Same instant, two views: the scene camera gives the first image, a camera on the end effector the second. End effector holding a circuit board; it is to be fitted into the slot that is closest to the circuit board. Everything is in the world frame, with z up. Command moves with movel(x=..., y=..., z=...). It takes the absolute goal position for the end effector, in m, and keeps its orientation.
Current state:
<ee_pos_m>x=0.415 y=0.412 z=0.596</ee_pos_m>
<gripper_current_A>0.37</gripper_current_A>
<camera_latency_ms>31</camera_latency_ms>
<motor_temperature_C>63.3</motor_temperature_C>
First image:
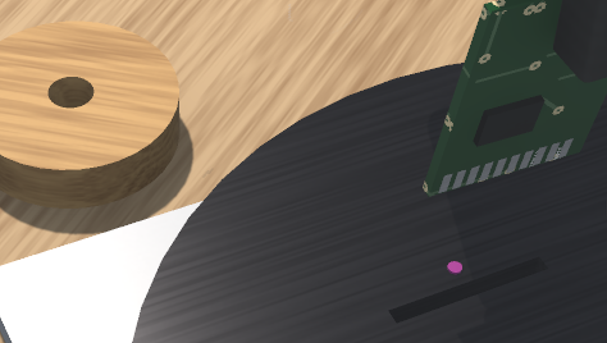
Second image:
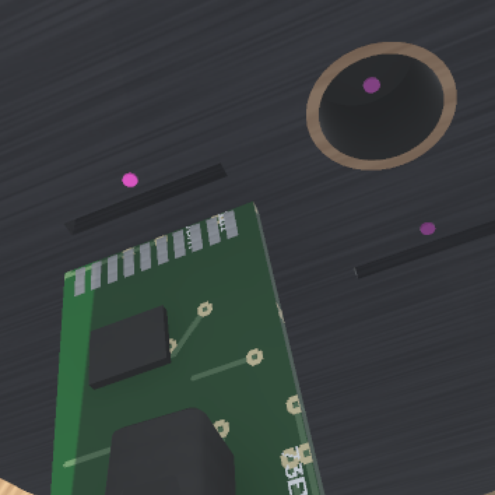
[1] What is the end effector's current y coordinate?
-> 0.412

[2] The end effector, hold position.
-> movel(x=0.415, y=0.412, z=0.596)

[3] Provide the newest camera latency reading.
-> 31 ms

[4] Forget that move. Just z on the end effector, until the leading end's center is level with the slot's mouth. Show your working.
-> Now at x=0.415 y=0.412 z=0.596
Move by x=0.000 y=0.000 z=-0.016
x: 0.415 + 0.000 = 0.415
y: 0.412 + 0.000 = 0.412
z: 0.596 - 0.016 = 0.580
Final answer: movel(x=0.415, y=0.412, z=0.580)
